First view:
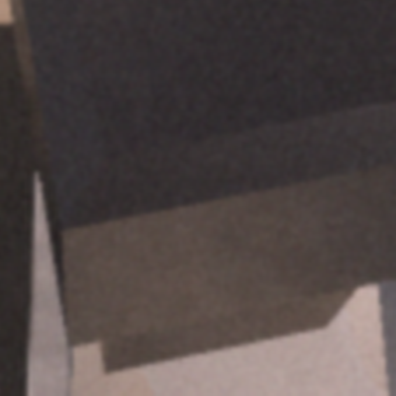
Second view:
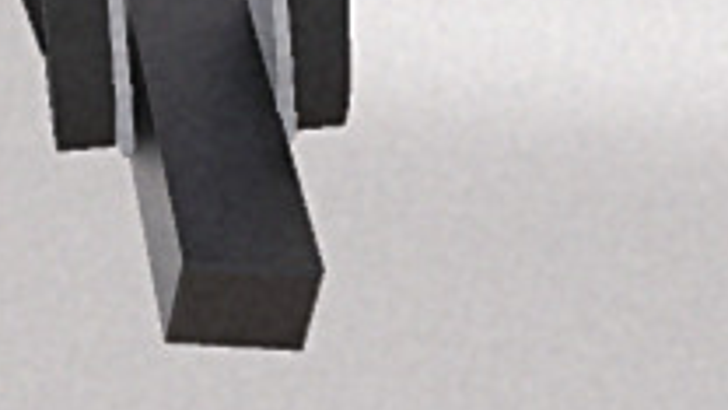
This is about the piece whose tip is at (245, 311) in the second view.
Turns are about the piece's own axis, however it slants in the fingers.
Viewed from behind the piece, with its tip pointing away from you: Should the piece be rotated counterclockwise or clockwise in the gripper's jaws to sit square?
Clockwise
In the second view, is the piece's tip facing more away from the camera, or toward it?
Toward
